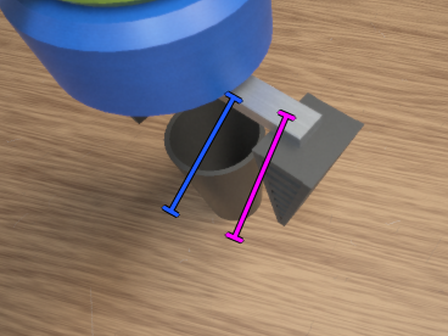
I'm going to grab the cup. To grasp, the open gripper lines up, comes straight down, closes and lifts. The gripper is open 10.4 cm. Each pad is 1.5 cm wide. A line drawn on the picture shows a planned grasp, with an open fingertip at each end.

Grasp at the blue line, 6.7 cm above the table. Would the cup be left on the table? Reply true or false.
false
